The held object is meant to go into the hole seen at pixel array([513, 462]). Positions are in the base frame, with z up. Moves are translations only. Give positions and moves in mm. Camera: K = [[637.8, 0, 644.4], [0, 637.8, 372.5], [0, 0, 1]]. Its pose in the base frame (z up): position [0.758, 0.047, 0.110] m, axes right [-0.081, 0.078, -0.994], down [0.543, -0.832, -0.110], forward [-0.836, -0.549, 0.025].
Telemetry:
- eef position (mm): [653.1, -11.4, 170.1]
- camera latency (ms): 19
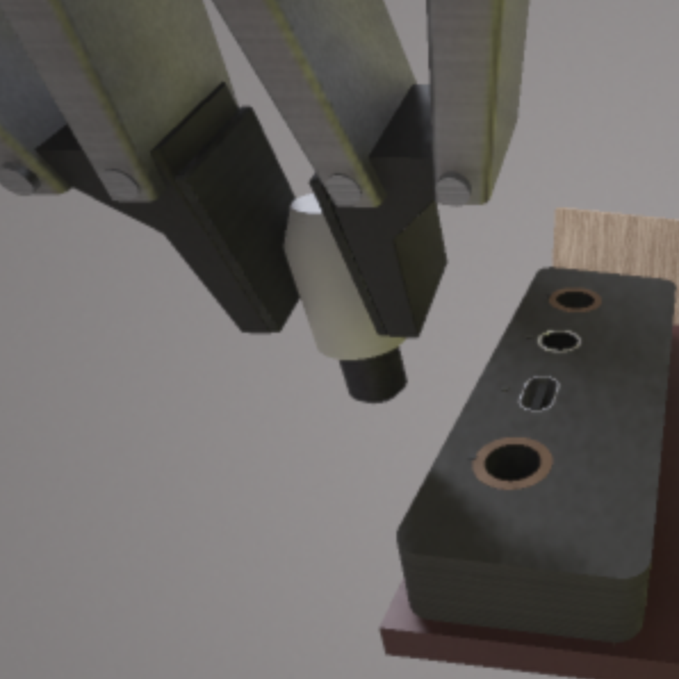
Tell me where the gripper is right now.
[653.1, -11.4, 170.1]
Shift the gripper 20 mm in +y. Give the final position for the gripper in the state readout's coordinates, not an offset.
[653.1, 8.6, 170.1]
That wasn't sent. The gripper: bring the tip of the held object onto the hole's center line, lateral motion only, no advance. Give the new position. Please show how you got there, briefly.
Now at [653.1, -11.4, 170.1]
Move by [1.2, 0.0, -28.4]
x: 653.1 + 1.2 = 654.3
y: -11.4 + 0.0 = -11.4
z: 170.1 - 28.4 = 141.7
Answer: [654.3, -11.4, 141.7]
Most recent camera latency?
19 ms
